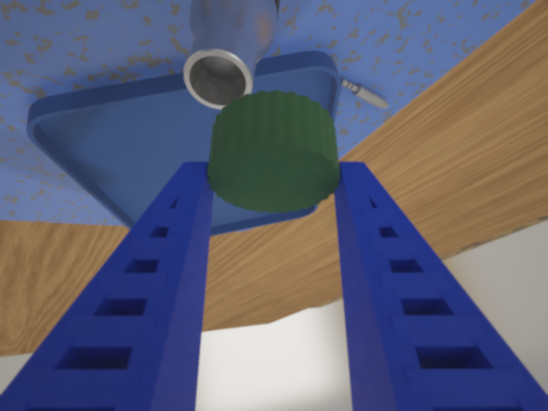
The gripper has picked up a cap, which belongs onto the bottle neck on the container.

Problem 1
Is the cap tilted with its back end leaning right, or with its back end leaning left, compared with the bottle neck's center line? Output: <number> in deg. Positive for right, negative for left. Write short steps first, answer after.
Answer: Leading end at (273, 135)
10 mm back along its center line: (273, 179)
If it were straight, that would be at (270, 173)
The difference has a component of 4.9 px right
At about 5.48 px/mm, that's 4.9 / 5.48 = 0.9 mm
Its back end leans asin(0.9 / 10) = 5° that way, so its leading end points left
=> 5

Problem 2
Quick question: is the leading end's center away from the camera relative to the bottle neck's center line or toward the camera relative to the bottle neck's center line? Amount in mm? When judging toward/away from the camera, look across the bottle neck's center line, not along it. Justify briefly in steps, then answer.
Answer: Leading end at (273, 135), bottle neck at (217, 82)
Gap along the axis ≈ 25.7 mm
Pushed straight on, it lands at (280, 61)
Its miss has a component of 34.5 px toward the camera
Scale that way ≈ 3.56 px/mm
Offset = 34.5 / 3.56 = 9.7 mm
=> toward, 9.7 mm

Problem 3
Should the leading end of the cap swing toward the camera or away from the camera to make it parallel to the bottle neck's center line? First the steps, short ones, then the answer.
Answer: If it were straight, the cap would be seen about 43° from end-on
It's seen about 51° from end-on
Its back end leans 51 - 43 = 8° away from the camera, so its leading end points toward the camera
=> away

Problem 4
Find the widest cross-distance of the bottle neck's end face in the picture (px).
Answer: 72 px

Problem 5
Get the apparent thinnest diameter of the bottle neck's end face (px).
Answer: 58 px

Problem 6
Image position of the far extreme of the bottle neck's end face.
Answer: (214, 109)

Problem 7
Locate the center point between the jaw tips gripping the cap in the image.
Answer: (273, 176)

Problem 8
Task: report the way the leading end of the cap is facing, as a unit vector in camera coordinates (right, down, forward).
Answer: [0.00, -0.88, 0.47]

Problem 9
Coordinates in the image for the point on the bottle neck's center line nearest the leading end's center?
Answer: (198, 155)
